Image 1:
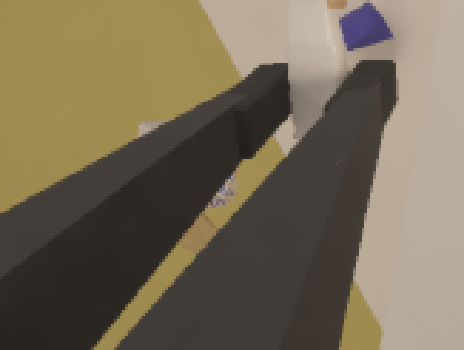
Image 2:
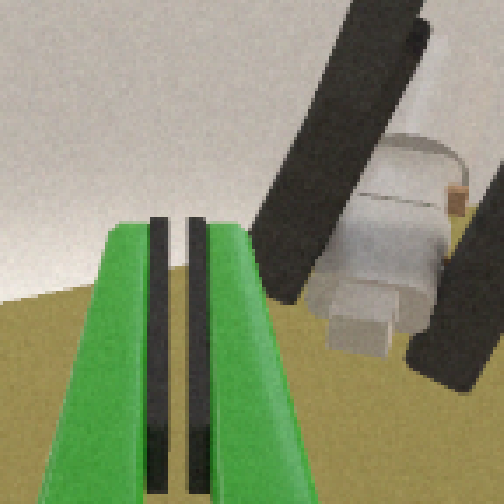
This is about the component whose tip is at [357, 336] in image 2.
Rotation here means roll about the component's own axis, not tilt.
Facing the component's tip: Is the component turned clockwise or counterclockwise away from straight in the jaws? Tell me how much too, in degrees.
19° counterclockwise

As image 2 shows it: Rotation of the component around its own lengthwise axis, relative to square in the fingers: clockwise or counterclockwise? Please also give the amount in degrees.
19° counterclockwise

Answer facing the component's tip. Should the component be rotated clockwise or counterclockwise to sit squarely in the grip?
Clockwise

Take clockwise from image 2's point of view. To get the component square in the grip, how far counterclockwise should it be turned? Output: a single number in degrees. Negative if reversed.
-19
